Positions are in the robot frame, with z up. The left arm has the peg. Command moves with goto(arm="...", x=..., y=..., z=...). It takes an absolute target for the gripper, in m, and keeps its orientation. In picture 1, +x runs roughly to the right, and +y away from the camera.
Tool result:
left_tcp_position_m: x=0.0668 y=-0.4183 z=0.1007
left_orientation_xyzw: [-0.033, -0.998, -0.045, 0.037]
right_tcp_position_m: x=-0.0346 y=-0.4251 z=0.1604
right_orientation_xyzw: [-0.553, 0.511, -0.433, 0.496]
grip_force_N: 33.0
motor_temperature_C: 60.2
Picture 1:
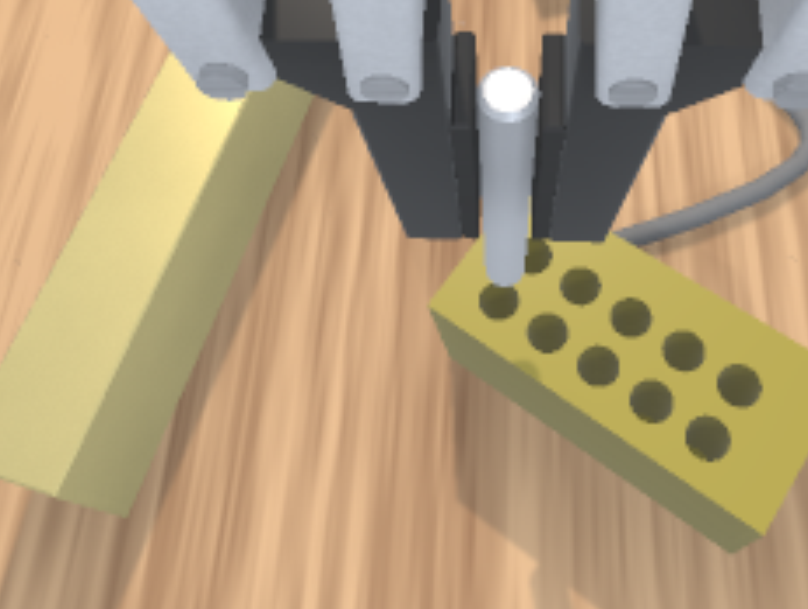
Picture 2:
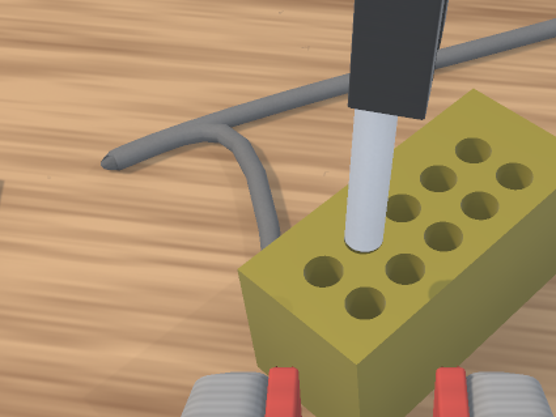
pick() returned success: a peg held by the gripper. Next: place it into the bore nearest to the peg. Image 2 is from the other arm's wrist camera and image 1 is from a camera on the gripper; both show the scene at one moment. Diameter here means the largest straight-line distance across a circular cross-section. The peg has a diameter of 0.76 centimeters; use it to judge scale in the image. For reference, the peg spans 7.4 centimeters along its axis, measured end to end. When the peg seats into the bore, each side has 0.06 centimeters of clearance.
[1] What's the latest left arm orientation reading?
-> [-0.033, -0.998, -0.045, 0.037]
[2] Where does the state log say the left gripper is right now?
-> x=0.0668 y=-0.4183 z=0.1007
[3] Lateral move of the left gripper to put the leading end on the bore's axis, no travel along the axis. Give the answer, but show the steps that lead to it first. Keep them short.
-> Now at x=0.0668 y=-0.4183 z=0.1007
Move by x=-0.0025 y=-0.0001 z=0.0000
x: 0.0668 - 0.0025 = 0.0643
y: -0.4183 - 0.0001 = -0.4184
z: 0.1007 + 0.0000 = 0.1007
Final answer: goto(arm="left", x=0.0643, y=-0.4184, z=0.1007)
